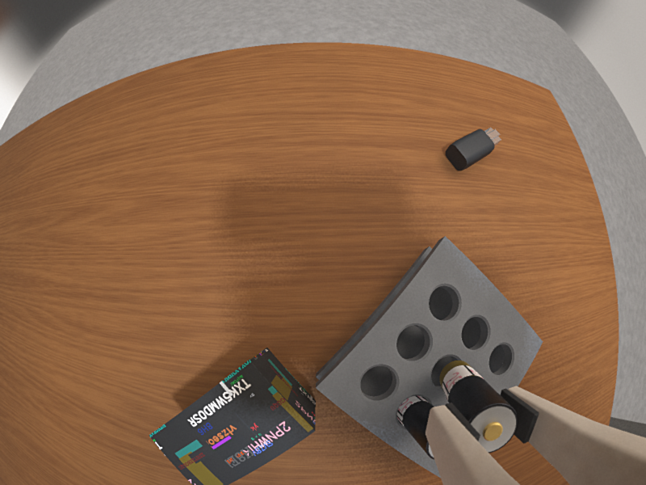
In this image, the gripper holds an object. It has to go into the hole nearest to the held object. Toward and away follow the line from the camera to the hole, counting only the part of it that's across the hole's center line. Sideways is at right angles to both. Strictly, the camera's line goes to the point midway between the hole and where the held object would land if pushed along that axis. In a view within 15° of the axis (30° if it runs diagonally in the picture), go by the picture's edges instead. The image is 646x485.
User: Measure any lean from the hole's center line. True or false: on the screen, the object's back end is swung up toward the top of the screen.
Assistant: False
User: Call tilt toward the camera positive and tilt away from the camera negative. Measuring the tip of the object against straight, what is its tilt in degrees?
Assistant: -15°
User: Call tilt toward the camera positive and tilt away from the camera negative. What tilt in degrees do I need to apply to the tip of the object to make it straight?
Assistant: +15°
